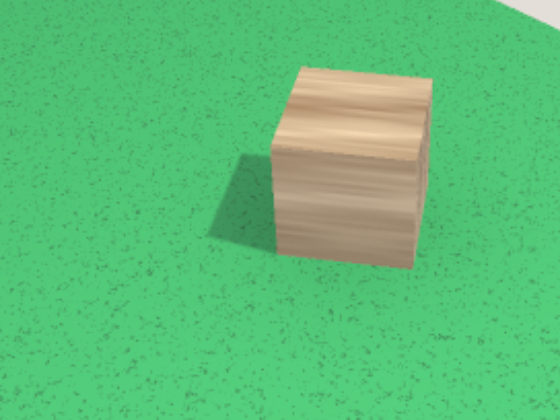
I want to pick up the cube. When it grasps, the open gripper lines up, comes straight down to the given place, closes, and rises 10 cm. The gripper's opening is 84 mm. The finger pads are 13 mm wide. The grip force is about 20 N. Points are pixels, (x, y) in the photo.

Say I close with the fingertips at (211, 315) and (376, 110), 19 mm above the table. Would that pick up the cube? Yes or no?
Yes
